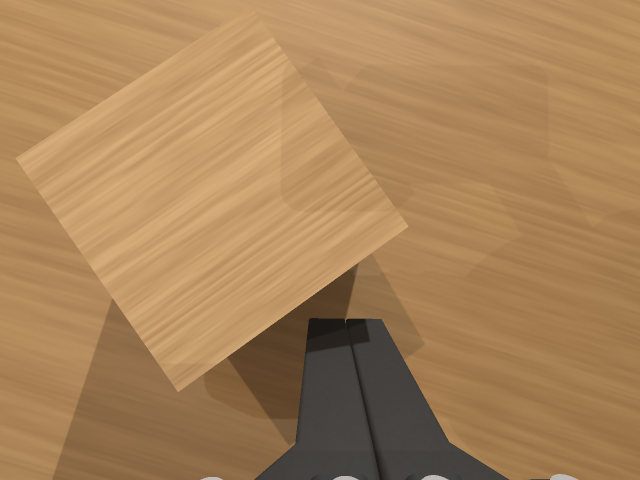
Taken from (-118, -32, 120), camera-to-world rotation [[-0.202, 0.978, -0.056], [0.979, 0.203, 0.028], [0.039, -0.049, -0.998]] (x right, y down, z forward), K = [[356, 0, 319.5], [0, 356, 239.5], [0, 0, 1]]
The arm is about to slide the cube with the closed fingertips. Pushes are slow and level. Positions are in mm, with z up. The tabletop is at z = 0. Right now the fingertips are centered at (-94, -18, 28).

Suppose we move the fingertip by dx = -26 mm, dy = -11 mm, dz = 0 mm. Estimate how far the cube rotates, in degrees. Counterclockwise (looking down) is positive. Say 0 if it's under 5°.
21

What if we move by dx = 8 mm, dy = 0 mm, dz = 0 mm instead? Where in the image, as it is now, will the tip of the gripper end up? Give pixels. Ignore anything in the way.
(337, 390)
